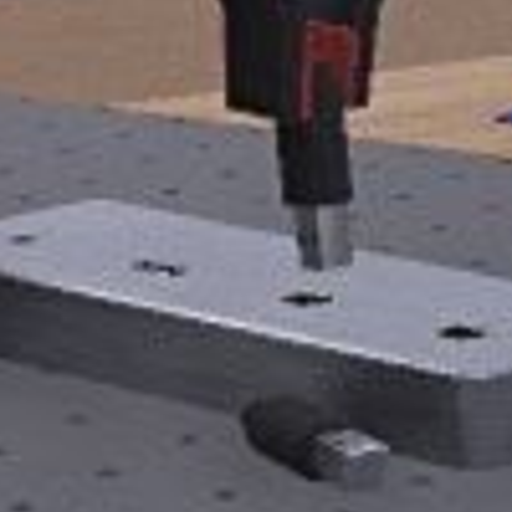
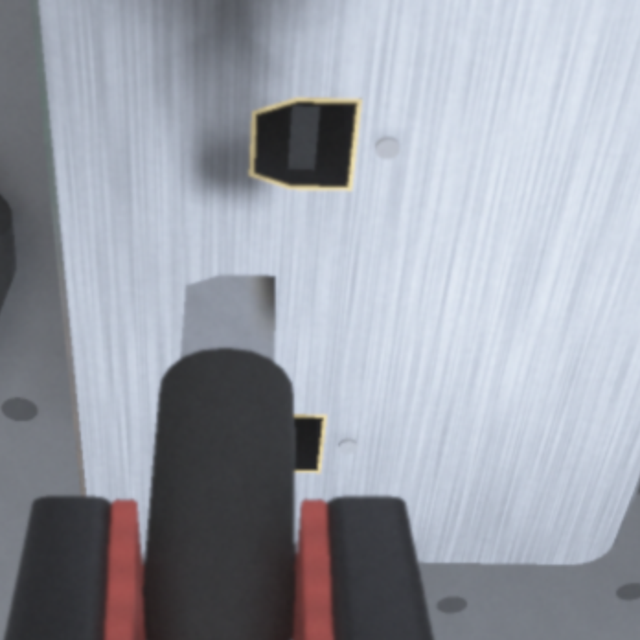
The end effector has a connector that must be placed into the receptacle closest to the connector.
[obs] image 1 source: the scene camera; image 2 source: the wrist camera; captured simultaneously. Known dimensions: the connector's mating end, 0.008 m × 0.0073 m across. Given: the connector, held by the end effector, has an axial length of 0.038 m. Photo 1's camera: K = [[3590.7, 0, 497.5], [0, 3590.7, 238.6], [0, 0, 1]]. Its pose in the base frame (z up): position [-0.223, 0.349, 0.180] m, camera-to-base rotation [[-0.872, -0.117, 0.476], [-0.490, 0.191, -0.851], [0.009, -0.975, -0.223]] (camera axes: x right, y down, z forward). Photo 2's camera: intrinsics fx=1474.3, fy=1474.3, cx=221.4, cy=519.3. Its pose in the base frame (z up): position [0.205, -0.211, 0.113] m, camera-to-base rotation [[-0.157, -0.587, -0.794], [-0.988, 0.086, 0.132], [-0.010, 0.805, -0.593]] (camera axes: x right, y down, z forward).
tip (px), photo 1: (325, 267)
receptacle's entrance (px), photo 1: (305, 300)
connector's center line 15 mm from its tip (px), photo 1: (316, 187)
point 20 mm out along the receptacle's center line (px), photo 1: (304, 195)
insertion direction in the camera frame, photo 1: [-0.01, 0.97, 0.22]
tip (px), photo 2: (230, 311)
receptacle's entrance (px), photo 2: (303, 144)
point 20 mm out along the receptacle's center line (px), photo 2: (310, 324)
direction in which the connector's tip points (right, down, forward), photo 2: [0.03, -0.73, 0.68]
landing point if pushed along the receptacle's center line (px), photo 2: (230, 237)
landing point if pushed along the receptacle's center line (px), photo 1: (325, 314)
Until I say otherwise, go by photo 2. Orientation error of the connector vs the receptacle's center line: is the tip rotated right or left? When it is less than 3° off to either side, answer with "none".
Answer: none
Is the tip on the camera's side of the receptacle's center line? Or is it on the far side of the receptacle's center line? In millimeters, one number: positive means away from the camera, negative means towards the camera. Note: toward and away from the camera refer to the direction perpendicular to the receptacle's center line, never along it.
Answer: 9.8
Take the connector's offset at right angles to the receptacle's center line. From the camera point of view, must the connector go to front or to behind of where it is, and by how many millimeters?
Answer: To front, 9.8 mm
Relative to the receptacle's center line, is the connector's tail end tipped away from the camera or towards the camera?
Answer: towards
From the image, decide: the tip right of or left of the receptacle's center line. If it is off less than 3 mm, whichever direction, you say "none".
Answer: left
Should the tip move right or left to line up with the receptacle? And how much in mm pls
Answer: 6.2 mm right
